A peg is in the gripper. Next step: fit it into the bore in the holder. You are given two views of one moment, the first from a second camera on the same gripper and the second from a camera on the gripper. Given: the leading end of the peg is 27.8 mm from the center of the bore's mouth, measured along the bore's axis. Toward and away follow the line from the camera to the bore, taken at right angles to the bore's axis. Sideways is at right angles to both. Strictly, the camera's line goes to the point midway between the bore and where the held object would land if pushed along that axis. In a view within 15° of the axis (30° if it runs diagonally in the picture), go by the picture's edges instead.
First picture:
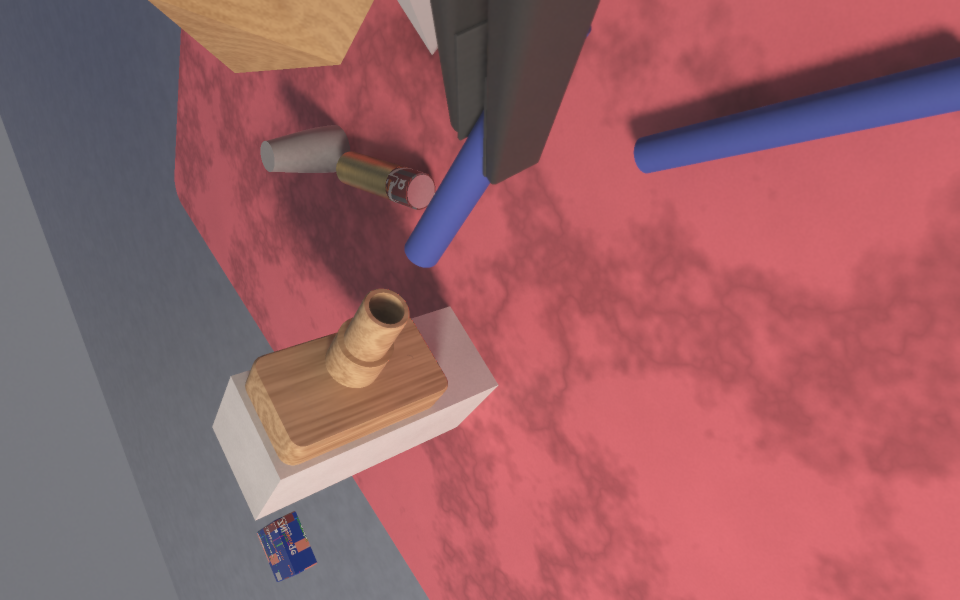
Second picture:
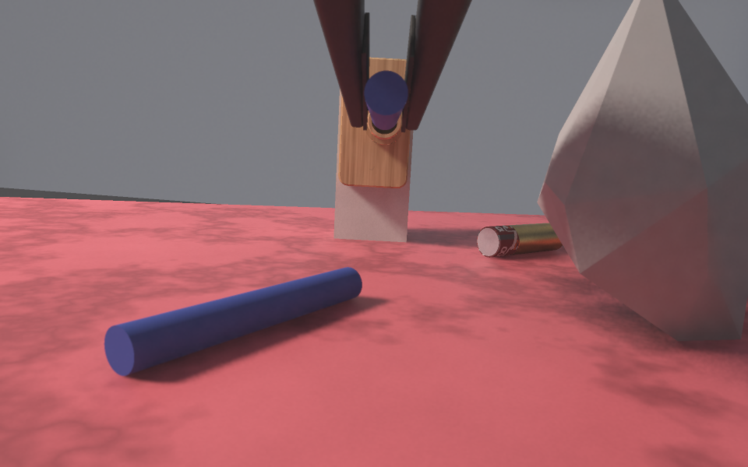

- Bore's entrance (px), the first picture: [386, 308]
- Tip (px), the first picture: [421, 252]
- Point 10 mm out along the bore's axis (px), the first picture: [398, 289]
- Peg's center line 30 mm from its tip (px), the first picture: [469, 176]
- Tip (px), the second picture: [384, 116]
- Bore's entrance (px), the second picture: [384, 120]
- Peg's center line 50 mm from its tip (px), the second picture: [385, 103]
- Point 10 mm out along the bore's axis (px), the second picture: [384, 119]
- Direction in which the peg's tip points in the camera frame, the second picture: [0.01, -0.15, 0.99]
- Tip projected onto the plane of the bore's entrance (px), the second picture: [384, 121]
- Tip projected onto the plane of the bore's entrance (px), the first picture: [387, 308]
